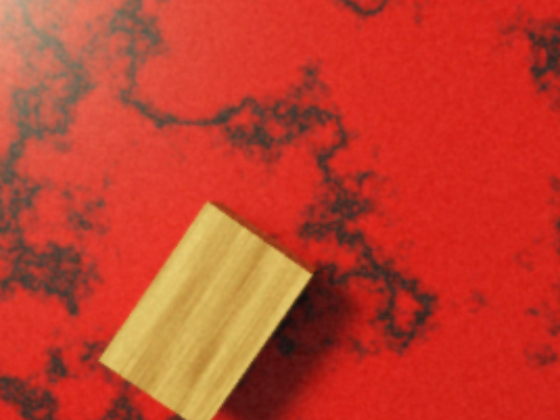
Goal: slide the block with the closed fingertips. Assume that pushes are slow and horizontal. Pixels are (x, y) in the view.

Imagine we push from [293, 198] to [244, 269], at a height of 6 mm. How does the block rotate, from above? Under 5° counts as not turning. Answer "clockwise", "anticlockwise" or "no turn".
no turn
